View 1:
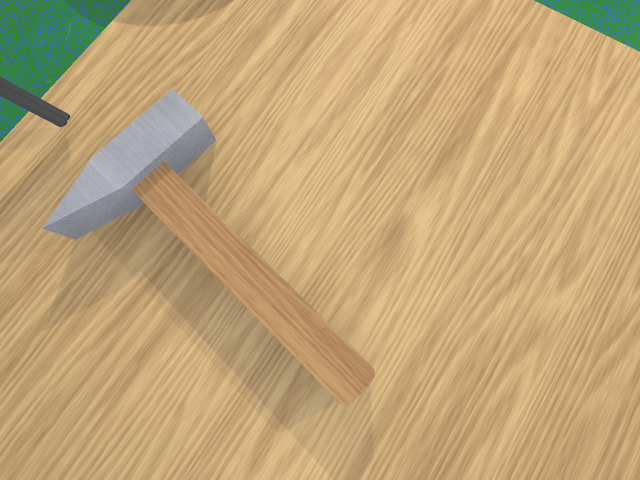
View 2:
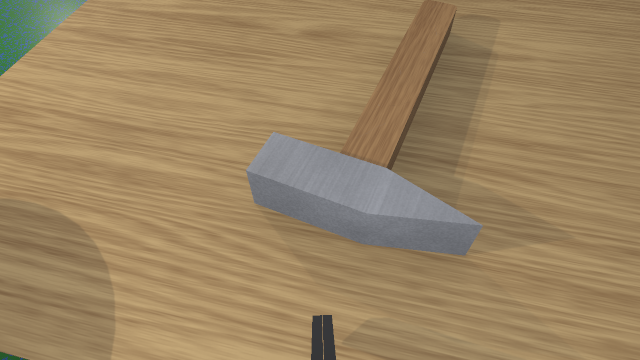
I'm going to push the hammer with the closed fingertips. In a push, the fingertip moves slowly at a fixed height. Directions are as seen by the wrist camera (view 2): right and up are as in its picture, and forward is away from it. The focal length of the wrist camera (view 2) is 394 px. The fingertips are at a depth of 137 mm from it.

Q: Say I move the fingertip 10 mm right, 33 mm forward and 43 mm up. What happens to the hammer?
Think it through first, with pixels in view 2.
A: The push goes from (322, 328) to (346, 199).
In view 2, it goes mostly up.
The center of mass is at (348, 181). Projected to the push's height, it's at (348, 186).
The push's line passes through the center of mass.
Pushing up, through the center of mass, slides it with almost no turn.
Answer: It slides along with almost no turn.
